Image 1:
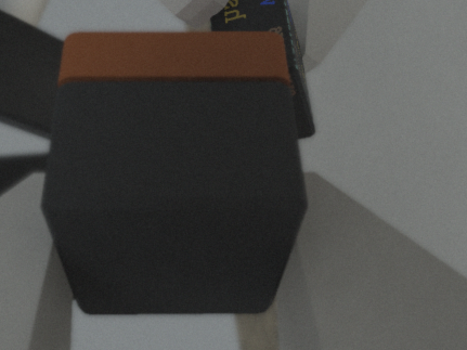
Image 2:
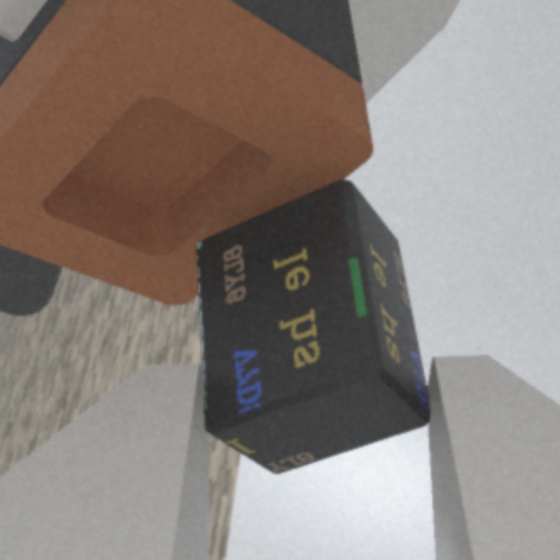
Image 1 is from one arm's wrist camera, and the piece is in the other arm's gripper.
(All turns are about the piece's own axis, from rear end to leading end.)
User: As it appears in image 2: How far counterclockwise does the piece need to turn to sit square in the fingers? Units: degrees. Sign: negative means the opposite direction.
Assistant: -27

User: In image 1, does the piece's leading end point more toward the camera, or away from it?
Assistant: Toward

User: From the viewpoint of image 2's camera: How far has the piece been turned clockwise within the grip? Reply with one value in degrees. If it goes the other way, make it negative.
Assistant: -27
